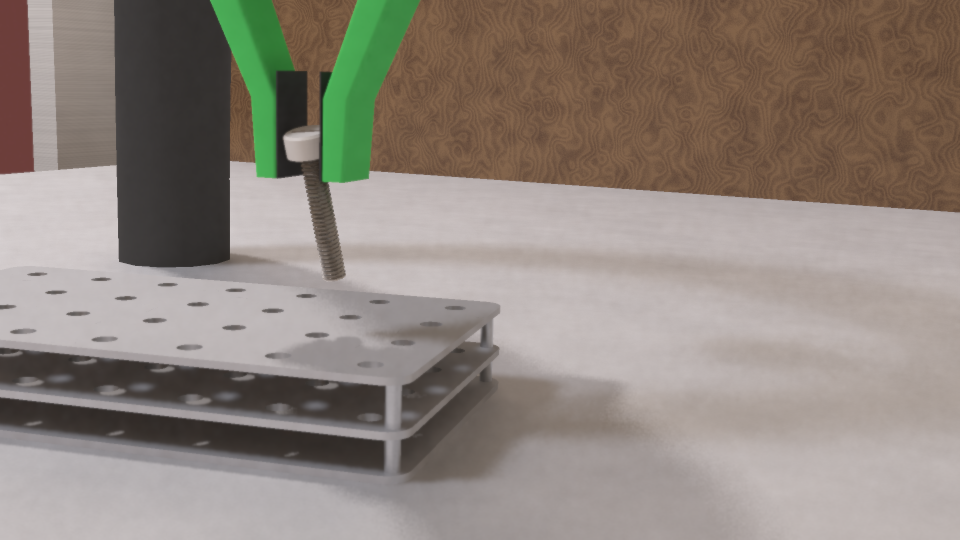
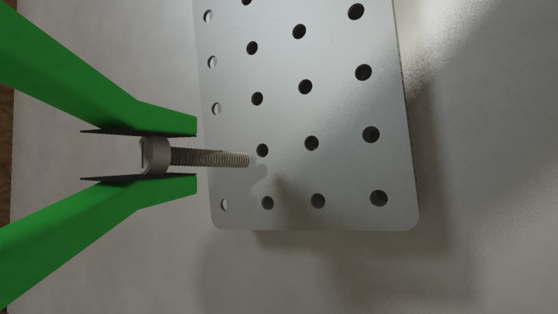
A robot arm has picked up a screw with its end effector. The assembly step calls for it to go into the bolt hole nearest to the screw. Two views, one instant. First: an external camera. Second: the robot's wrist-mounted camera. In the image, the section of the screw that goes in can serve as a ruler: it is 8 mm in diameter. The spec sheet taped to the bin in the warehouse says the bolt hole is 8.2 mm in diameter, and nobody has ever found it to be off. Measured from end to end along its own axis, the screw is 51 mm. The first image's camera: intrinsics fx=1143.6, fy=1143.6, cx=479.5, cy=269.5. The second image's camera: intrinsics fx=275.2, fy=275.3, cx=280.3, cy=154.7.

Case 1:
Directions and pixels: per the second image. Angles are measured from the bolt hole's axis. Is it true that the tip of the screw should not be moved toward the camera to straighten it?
Yes
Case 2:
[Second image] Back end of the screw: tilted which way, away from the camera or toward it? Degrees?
Away from the camera, 15°
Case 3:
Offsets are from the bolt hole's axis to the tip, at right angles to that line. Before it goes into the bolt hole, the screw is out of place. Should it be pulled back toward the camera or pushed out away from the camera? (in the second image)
Pushed out
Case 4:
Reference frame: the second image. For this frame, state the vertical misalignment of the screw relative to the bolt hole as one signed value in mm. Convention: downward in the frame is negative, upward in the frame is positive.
-5.4 mm
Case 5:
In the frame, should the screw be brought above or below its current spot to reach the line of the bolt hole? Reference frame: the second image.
Above
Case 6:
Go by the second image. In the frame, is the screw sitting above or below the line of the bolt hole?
Below
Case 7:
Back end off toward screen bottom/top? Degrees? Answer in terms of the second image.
Toward screen top, 3°
